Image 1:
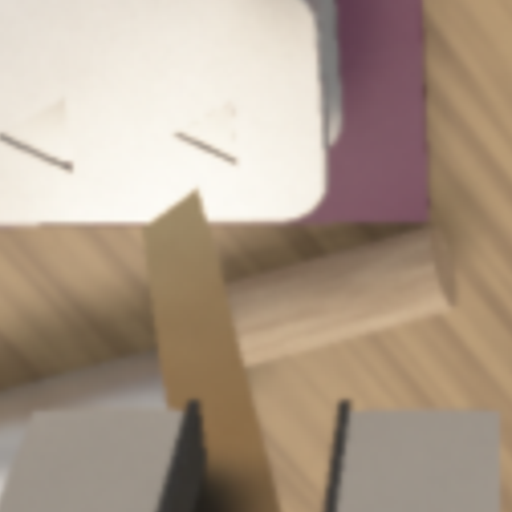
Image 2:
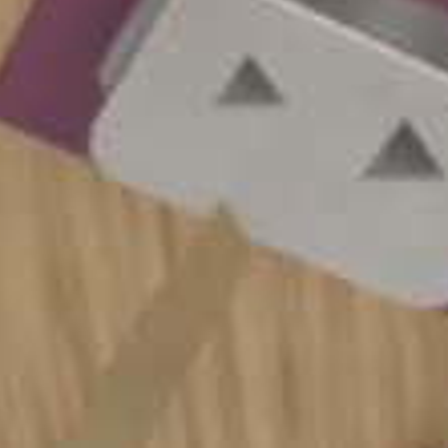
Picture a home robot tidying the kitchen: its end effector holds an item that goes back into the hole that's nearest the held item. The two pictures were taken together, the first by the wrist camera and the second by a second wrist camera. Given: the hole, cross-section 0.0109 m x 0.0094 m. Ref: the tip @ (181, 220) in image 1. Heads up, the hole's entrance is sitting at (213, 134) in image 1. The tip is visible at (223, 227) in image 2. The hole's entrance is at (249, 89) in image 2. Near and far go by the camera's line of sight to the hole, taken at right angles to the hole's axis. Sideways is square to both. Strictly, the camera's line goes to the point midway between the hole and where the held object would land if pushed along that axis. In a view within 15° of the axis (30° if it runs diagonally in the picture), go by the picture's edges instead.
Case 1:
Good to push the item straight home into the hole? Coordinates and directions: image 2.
No. Tilt the item's back end 21° to the right, pivoting on its tip. Move the item 3.2 mm to the right and 2.2 mm toward the viewer. Then push it straight in.
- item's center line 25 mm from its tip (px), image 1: (199, 310)
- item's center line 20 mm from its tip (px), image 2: (157, 336)
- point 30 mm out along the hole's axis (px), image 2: (248, 232)
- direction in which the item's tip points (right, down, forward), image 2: [0.41, -0.43, 0.80]
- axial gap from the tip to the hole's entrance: 26.9 mm
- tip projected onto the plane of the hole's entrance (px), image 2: (227, 101)
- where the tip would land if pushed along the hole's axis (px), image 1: (223, 115)

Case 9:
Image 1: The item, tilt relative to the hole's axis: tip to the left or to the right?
left

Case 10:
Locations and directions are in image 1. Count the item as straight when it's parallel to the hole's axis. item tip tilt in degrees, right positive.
-14
